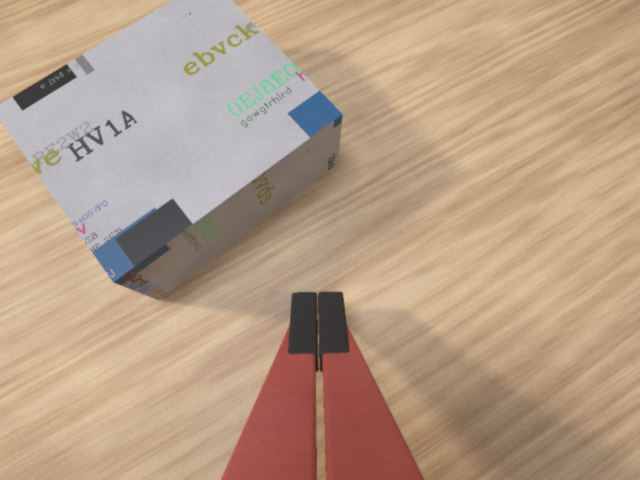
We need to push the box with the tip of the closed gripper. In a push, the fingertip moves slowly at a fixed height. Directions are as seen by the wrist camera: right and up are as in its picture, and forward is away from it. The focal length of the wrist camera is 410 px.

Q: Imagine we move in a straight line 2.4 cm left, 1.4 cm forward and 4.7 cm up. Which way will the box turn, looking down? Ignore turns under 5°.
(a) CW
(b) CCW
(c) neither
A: b

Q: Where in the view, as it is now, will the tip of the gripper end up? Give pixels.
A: (251, 163)

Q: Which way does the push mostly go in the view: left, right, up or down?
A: up

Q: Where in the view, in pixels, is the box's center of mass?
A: (183, 139)

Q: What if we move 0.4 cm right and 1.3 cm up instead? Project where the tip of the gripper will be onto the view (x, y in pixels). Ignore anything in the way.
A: (329, 261)
